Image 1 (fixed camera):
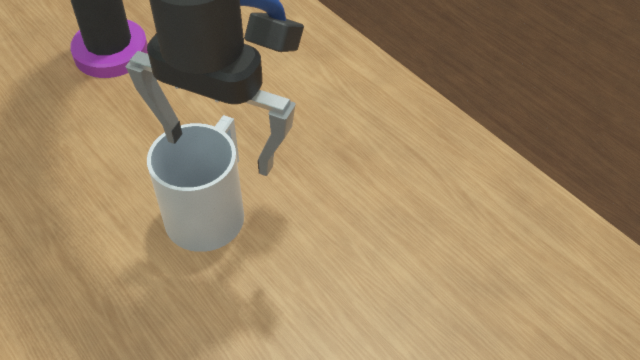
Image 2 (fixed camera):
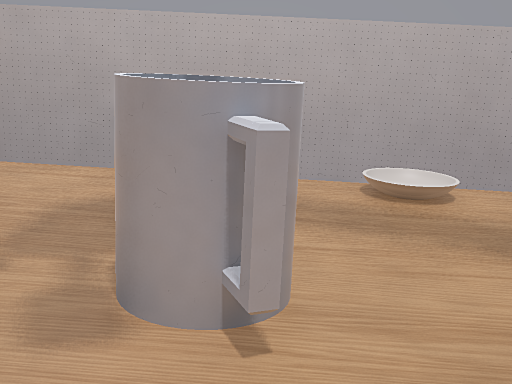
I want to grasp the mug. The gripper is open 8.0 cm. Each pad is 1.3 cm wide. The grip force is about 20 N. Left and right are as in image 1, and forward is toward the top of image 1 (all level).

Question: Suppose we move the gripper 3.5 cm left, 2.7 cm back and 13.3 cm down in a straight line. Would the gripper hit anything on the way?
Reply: Yes.
